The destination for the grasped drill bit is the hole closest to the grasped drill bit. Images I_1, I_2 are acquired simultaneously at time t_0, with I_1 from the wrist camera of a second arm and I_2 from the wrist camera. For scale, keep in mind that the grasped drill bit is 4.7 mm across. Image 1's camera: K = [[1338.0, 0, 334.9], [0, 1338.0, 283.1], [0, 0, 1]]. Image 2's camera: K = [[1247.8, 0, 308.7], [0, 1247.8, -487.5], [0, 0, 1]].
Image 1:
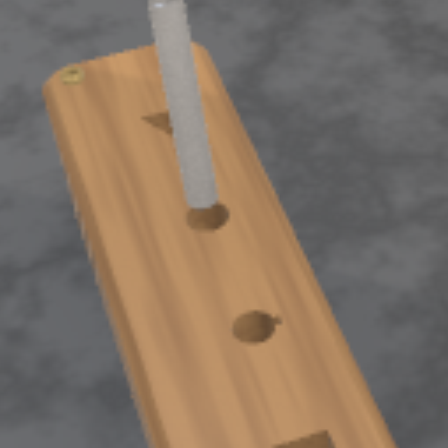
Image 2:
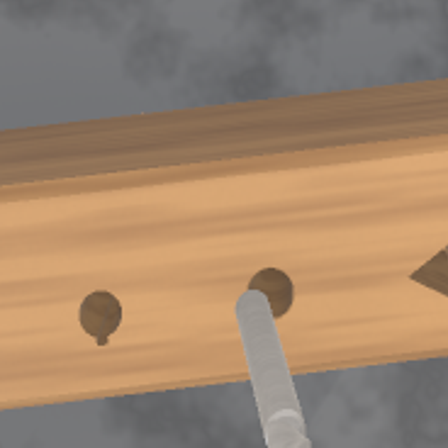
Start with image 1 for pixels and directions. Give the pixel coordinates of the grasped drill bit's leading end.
(202, 202)
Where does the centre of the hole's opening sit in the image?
(207, 215)
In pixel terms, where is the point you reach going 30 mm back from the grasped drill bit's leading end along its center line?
(168, 14)
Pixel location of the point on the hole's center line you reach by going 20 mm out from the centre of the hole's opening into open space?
(188, 111)
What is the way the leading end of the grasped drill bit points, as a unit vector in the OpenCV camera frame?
[0.09, 0.79, 0.61]
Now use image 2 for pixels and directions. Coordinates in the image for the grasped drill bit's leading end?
(251, 306)
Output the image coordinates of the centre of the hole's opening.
(270, 293)
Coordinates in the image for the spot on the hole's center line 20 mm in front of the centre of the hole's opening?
(266, 363)
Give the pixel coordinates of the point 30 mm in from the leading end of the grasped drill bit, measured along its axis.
(282, 422)
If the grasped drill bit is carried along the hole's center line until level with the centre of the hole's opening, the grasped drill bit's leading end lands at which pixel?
(253, 290)
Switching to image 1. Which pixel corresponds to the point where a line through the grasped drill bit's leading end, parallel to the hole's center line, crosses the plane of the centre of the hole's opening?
(207, 227)
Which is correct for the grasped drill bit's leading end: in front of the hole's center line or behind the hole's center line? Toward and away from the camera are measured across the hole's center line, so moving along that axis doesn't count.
in front
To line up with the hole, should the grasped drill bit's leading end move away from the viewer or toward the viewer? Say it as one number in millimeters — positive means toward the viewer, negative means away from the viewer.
-2.5
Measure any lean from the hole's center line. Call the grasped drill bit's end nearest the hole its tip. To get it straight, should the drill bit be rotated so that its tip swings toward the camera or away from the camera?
Away from the camera
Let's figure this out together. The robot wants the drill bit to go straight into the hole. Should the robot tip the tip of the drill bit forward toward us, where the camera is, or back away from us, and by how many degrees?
Back away from us, 9 degrees.
